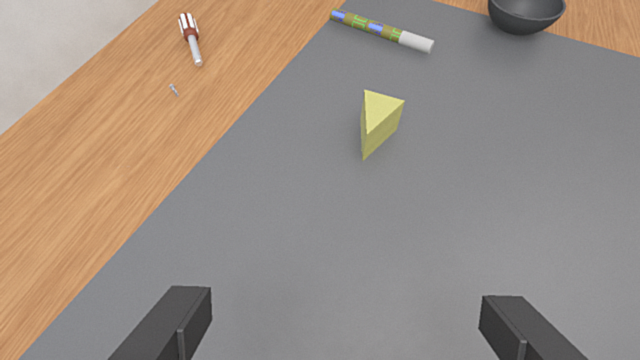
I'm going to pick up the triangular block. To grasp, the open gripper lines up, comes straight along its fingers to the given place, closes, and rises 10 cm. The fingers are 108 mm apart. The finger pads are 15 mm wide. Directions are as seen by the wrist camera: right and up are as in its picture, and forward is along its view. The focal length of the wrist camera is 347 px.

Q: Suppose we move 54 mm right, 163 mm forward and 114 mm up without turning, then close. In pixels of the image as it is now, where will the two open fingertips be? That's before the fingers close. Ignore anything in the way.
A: [331, 107] and [455, 110]

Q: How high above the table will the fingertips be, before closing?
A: 55 mm

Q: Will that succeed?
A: No.
